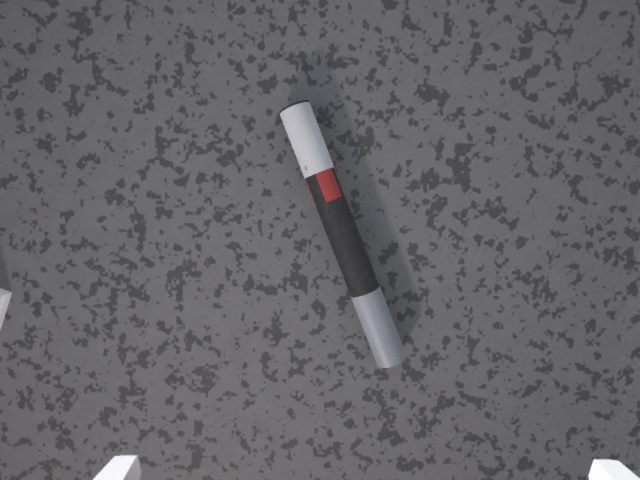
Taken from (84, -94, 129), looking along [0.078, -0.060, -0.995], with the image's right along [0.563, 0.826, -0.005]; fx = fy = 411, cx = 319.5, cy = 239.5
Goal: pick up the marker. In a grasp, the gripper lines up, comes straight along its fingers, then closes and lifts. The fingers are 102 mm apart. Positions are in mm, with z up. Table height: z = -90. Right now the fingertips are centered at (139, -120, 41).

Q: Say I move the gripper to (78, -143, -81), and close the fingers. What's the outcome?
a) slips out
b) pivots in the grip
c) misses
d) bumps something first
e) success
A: d

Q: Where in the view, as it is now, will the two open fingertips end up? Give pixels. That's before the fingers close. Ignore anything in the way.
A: (136, 244) and (335, 245)

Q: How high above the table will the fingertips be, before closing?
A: 9 mm
